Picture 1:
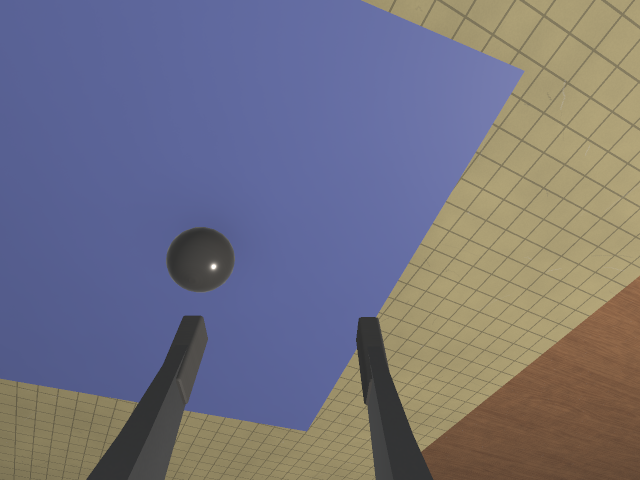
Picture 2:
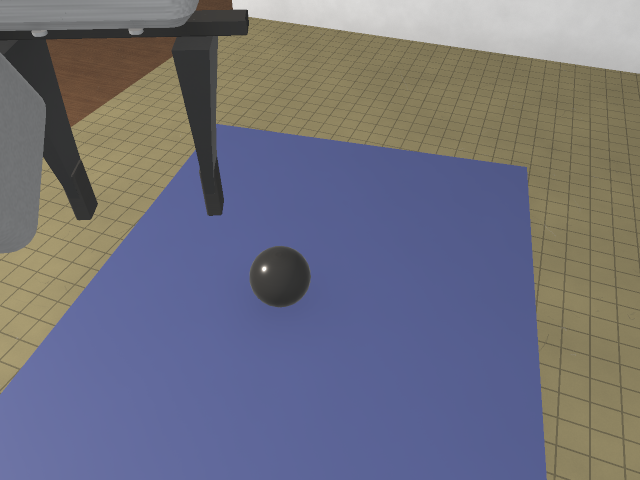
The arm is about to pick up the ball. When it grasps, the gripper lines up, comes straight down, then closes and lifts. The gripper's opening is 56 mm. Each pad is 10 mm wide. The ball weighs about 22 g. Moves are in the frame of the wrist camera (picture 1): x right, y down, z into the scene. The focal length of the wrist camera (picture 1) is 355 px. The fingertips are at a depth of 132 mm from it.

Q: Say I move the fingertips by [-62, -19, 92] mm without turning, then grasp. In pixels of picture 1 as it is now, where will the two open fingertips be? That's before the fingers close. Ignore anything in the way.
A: [154, 261] and [244, 262]

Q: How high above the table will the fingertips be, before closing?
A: 23 mm

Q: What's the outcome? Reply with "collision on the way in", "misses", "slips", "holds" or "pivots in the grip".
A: holds

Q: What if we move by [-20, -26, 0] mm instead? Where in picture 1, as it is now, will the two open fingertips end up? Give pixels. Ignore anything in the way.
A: [151, 256] and [302, 258]

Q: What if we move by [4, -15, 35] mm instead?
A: [238, 277] and [358, 278]

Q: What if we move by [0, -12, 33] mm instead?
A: [229, 284] and [349, 285]
